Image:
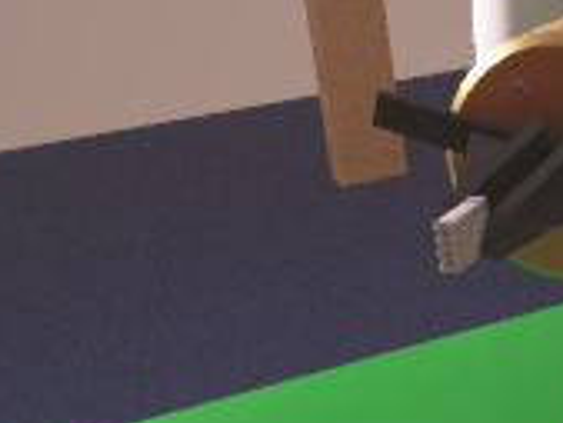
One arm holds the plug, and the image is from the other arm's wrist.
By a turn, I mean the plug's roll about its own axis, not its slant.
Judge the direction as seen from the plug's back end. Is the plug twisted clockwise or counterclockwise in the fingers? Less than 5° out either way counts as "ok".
clockwise
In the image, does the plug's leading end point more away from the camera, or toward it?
toward
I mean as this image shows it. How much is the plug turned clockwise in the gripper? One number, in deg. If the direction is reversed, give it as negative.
-18
